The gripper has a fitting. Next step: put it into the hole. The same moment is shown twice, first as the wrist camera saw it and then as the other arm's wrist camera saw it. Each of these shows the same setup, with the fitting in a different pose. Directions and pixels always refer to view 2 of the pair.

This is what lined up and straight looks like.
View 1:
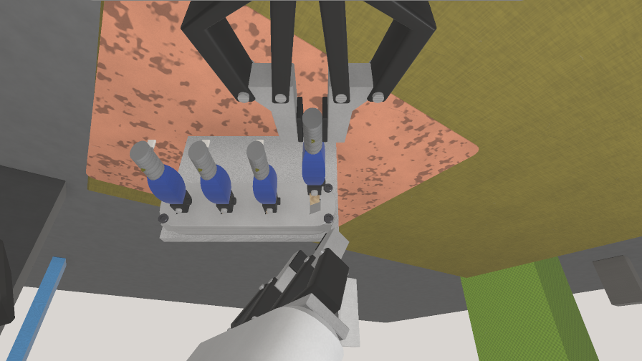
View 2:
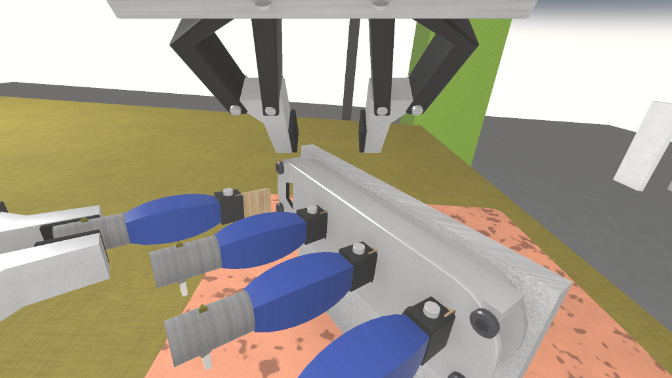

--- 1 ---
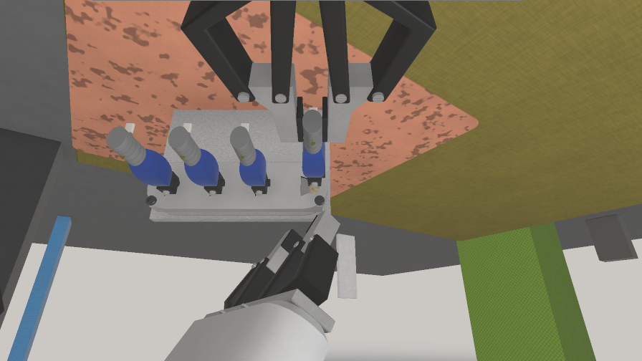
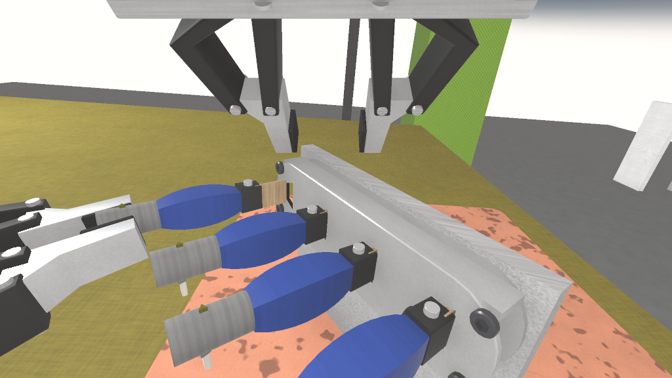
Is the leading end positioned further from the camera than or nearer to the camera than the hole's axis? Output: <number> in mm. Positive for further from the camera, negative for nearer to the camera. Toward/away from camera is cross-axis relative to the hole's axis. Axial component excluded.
5.5

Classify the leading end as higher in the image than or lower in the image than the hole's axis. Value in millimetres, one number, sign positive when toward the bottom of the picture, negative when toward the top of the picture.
-2.9

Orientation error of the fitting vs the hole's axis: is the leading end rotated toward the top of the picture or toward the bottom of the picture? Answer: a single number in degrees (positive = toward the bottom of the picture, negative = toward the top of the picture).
0

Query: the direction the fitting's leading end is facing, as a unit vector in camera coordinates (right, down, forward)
[0.82, -0.19, 0.55]

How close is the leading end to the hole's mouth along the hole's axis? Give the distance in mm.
0.1 mm

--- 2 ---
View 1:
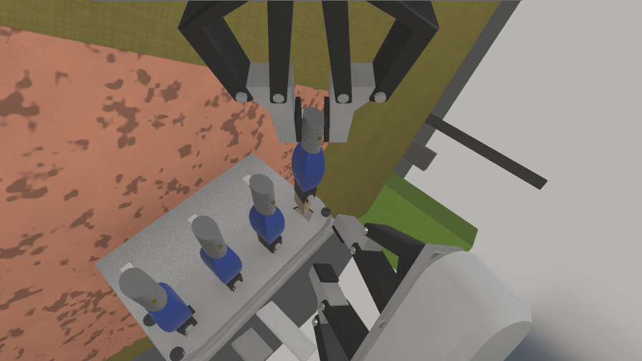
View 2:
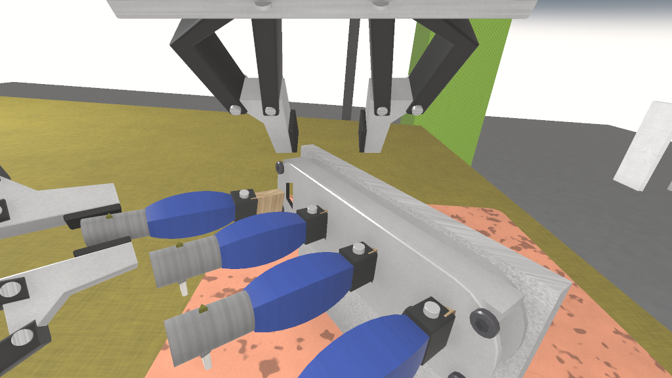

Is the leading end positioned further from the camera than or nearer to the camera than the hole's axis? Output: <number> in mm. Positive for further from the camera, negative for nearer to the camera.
1.0

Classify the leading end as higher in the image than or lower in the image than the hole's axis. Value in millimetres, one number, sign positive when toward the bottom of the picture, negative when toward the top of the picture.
1.6

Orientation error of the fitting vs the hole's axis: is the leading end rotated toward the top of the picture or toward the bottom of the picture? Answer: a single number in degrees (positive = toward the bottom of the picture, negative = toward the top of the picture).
2

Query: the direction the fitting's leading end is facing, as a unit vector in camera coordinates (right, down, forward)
[0.85, -0.15, 0.51]

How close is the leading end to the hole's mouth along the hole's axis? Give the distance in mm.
4.7 mm

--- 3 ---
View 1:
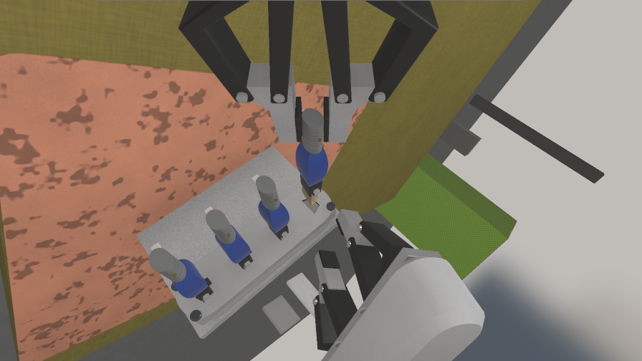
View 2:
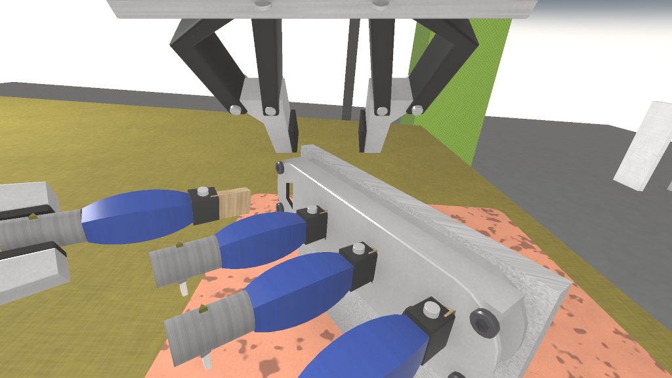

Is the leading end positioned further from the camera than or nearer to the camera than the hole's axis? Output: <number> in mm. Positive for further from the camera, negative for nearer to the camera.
-6.1

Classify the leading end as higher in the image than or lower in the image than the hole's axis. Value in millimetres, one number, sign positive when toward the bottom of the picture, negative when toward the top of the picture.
-2.0

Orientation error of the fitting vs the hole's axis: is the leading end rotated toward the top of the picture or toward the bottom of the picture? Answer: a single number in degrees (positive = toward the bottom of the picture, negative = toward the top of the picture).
2

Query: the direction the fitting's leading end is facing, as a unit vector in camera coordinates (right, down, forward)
[0.83, -0.15, 0.53]

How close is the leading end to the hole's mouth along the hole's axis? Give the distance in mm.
23.2 mm

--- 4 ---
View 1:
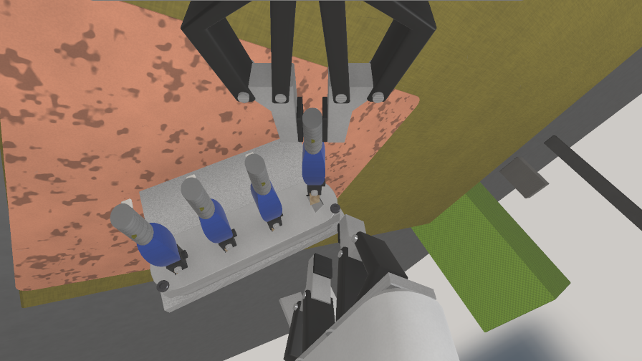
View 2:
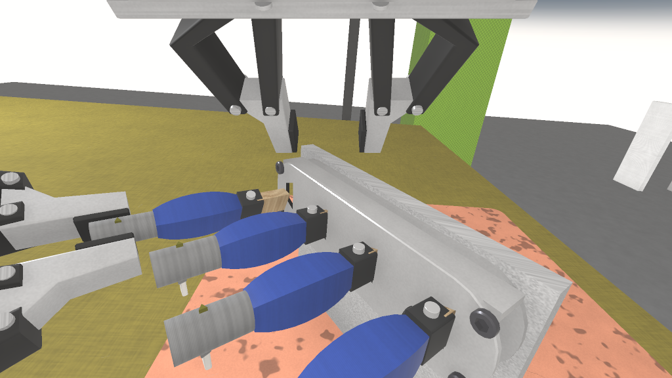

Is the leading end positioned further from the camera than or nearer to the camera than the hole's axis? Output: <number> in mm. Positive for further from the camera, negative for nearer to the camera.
1.6

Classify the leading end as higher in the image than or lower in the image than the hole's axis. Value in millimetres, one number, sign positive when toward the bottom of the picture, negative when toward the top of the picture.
1.6

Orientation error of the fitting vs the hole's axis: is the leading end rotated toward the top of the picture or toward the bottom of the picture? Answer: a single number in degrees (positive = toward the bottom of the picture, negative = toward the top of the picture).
1

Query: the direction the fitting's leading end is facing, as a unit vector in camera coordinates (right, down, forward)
[0.82, -0.17, 0.55]

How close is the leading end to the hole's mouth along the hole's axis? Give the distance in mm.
2.2 mm

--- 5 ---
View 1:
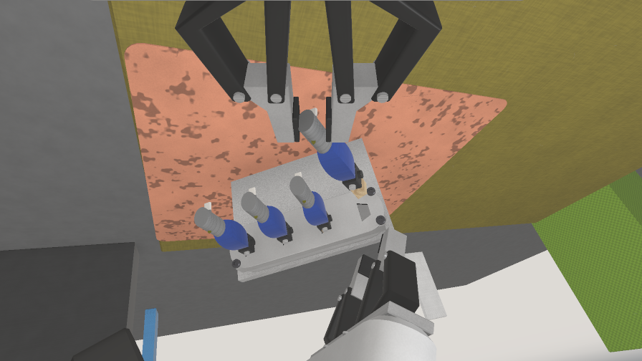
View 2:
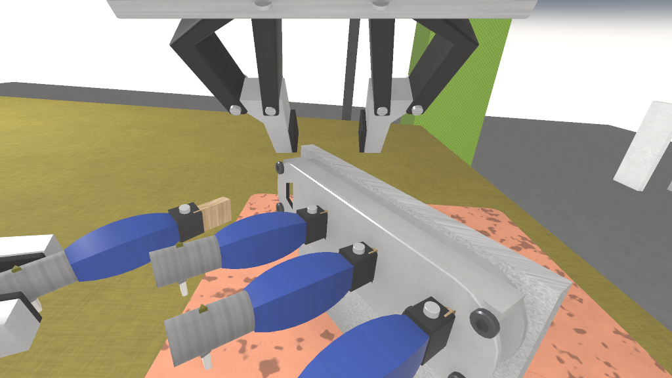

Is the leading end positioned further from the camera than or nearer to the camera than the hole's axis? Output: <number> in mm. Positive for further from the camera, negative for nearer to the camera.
4.2

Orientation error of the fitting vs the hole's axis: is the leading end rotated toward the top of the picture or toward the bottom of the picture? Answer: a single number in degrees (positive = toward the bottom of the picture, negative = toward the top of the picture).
-9

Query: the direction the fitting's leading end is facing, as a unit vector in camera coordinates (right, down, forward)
[0.69, -0.32, 0.65]

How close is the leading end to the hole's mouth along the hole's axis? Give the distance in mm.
30.5 mm
